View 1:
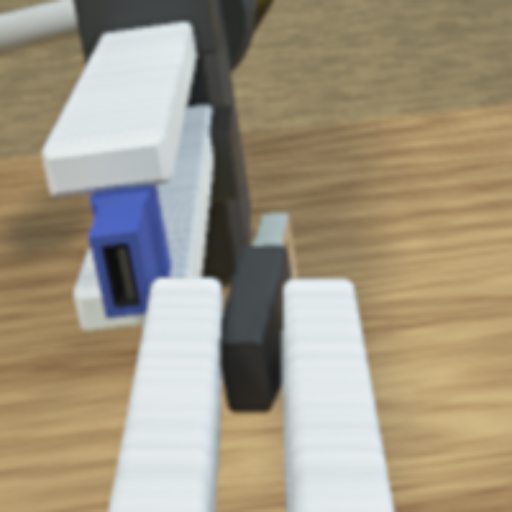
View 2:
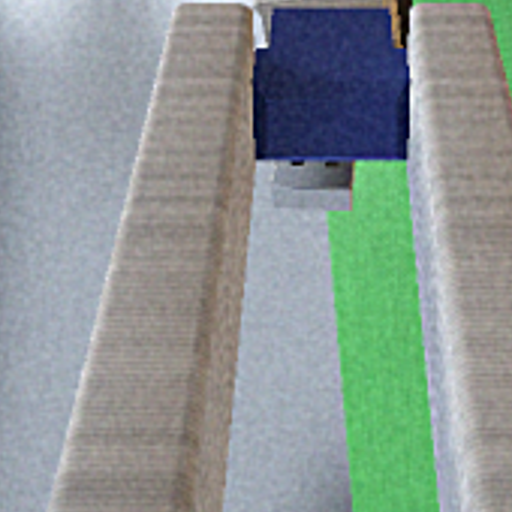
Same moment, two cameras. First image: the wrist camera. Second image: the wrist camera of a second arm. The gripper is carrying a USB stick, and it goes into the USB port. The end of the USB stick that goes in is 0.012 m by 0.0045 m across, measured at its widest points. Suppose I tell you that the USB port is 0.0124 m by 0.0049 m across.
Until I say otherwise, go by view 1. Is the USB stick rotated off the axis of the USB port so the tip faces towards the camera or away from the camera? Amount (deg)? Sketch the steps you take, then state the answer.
Tip at [280, 244]
30 mm back along its center line: [253, 346]
If it were straight, that would be at [284, 331]
The difference has a component of 20.4 px away from the camera
At about 6.02 px/mm, that's 20.4 / 6.02 = 3.4 mm
Its back end leans asin(3.4 / 30) = 7° that way, so its tip points towards the camera
Final answer: Towards, 7°
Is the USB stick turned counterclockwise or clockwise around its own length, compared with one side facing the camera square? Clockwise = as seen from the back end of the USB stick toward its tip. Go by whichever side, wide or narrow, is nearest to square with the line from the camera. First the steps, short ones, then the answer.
Across its tip, its midline runs from [267, 245] to [293, 243]
Square to the camera, that would run from [267, 241] to [292, 247]
So it's rolled about 20° counterclockwise
Final answer: Counterclockwise
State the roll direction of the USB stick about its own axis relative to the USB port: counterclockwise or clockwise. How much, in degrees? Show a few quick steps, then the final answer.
Across its tip, its midline runs from [267, 245] to [293, 243]
Matched to the USB port, that would run from [267, 245] to [293, 243]
So it's rolled about 0°
Final answer: 0°
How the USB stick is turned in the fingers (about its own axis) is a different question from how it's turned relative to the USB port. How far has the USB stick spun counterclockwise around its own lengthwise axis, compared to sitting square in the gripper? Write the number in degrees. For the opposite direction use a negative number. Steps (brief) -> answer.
Across its tip, its midline runs from [267, 245] to [293, 243]
Square in the fingers, that would run from [267, 243] to [293, 245]
So it's rolled about 8° counterclockwise
Final answer: 8
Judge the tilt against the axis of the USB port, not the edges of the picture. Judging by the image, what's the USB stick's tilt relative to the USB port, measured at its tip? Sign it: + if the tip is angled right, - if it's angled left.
8°
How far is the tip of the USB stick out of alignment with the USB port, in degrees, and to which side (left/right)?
8 degrees, right
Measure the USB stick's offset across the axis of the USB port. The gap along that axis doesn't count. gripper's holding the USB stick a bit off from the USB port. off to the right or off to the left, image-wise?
to the right
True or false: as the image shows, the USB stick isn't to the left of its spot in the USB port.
True
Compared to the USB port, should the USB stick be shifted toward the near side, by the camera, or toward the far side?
Toward the far side, 9.9 mm.
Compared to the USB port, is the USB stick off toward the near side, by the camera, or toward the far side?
Toward the near side, 9.9 mm.
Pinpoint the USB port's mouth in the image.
[121, 276]
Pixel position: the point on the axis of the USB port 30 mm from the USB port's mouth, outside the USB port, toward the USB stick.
[98, 366]
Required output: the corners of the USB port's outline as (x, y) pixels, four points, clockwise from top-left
[100, 245], [128, 242], [141, 305], [113, 309]
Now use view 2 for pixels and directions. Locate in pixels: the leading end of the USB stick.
[311, 199]
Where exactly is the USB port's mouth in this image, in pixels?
[331, 34]
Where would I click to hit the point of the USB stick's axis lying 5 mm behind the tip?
[314, 176]
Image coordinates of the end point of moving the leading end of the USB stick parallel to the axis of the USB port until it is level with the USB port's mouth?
[311, 204]
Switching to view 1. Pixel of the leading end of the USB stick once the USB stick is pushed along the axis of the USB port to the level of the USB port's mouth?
[280, 241]
